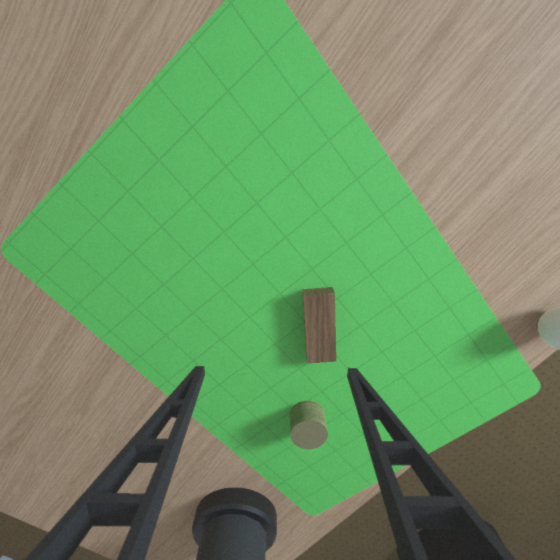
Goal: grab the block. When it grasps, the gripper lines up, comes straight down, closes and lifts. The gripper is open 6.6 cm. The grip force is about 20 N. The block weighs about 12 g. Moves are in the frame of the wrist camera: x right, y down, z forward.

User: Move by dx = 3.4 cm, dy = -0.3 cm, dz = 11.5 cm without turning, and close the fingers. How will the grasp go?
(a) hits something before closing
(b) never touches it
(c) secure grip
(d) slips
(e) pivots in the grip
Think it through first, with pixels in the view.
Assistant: Open fingertips: (279, 326) and (359, 327)
Their height above the table: 0.9 cm
Way in: clear.
The fingers overlap it by 0.4 cm from their tips.
Width at the pads: 2.4 cm
Once gripped, the pads press on it about 5° from head-on.
Weight: about 12 g
Center of mass: (319, 326), 0.1 cm horizontally from the middle of where it's gripped
The pads can hold that.
Answer: c

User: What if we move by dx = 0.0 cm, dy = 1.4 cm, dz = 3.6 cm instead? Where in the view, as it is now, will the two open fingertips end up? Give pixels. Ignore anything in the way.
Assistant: (219, 377) and (334, 378)

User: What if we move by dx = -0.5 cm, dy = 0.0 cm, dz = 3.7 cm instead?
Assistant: (210, 352) and (324, 353)

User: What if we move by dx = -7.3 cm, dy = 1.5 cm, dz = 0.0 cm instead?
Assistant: (45, 402) and (188, 404)

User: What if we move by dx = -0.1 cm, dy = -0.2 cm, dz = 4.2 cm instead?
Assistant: (219, 347) and (330, 349)
